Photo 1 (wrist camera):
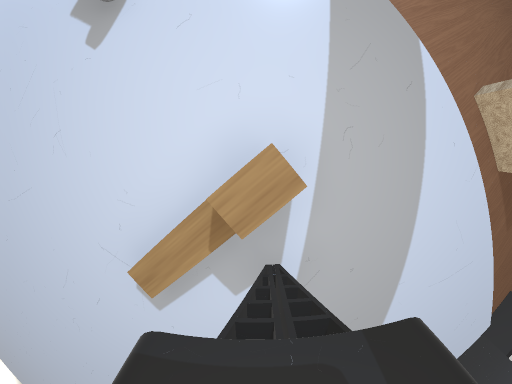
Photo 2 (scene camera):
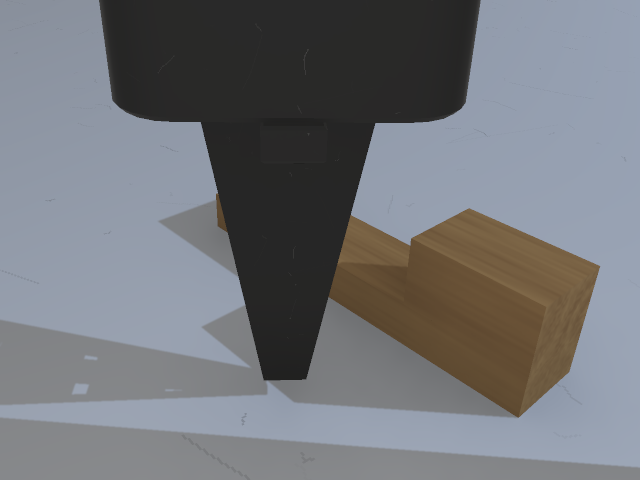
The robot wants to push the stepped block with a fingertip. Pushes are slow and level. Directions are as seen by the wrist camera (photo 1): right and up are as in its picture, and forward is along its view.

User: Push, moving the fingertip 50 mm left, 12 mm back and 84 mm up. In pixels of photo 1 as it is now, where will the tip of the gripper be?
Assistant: (195, 146)

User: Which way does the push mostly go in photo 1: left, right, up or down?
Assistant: up

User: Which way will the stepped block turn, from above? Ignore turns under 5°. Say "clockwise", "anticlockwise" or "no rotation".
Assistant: anticlockwise
